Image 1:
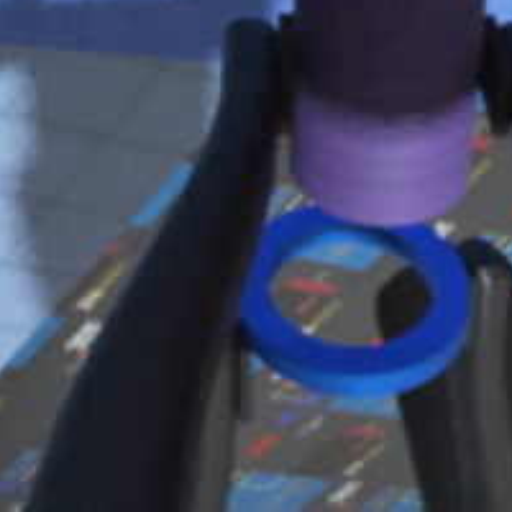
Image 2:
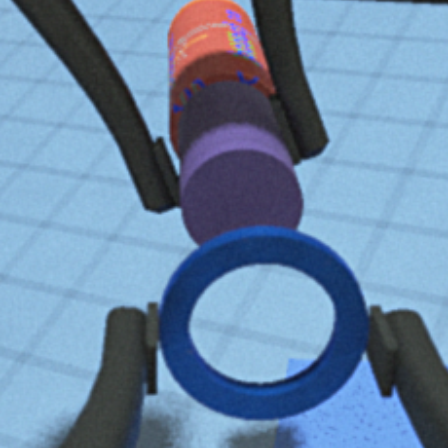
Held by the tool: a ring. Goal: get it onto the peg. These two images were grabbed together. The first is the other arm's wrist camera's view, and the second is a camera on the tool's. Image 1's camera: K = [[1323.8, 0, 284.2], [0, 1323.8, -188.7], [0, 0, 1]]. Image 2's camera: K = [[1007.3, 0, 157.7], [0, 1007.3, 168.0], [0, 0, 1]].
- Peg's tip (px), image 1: (379, 163)
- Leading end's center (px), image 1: (351, 280)
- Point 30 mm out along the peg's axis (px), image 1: (369, 327)
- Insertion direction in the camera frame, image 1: [0.02, -0.91, -0.41]
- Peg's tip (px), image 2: (242, 206)
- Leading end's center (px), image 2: (261, 319)
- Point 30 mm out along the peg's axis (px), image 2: (254, 273)
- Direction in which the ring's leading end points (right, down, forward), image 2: [0.01, -0.35, 0.94]
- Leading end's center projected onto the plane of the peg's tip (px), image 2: (248, 248)
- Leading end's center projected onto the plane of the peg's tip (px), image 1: (360, 121)
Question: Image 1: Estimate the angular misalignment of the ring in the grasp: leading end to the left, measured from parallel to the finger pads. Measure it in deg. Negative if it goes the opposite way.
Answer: 0
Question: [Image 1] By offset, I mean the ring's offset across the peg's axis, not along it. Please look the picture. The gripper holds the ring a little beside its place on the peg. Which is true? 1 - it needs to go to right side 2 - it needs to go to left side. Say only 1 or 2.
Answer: 1
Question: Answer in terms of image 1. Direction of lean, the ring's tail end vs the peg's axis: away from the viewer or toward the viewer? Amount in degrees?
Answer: 0 degrees
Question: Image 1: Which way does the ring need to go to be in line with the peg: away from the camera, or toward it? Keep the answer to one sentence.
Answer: It needs to go toward the camera.
